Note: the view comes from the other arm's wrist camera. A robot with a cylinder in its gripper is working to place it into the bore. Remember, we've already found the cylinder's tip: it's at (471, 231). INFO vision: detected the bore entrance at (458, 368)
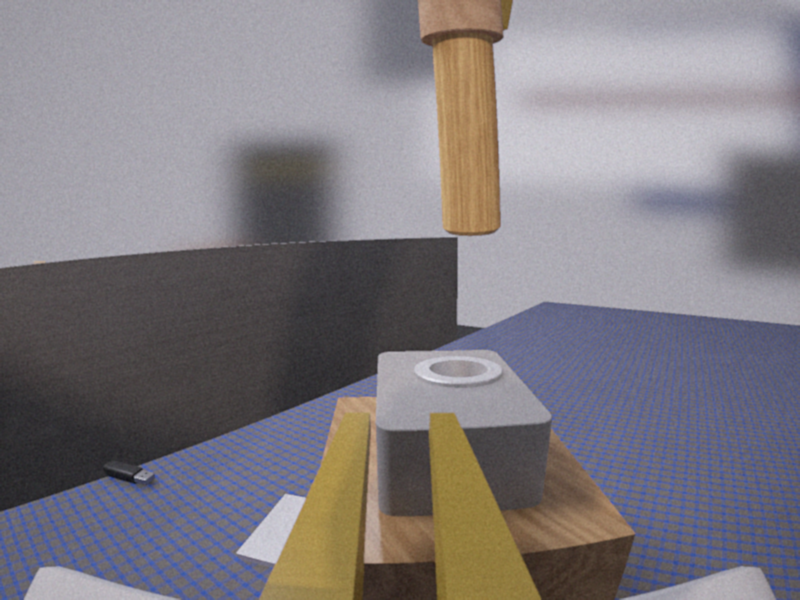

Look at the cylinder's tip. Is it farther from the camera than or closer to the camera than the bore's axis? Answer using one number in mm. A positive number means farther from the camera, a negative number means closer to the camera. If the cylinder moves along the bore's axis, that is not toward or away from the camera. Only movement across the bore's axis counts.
5.1
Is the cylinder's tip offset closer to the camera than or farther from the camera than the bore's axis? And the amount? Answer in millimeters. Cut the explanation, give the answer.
farther, 5.1 mm
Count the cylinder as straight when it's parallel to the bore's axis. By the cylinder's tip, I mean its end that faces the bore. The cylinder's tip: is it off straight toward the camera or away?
Away, by 10°.
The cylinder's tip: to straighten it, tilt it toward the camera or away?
Toward, by 10°.
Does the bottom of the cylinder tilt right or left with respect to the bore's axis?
right
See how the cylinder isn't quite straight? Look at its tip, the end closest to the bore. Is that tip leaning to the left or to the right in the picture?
Right
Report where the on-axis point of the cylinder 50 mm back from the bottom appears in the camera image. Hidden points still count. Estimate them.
(466, 104)
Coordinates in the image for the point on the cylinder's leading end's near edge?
(472, 236)
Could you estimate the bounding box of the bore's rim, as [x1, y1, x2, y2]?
[429, 359, 487, 377]
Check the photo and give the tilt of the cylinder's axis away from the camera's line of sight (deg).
79°
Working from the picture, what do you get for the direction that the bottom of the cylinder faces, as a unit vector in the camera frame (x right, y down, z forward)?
[0.06, 0.94, 0.32]
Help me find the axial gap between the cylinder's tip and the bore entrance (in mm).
54.4 mm
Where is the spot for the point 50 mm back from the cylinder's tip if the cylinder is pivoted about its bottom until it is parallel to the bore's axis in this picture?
(470, 108)
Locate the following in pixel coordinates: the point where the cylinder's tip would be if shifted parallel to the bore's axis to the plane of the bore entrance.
(469, 364)
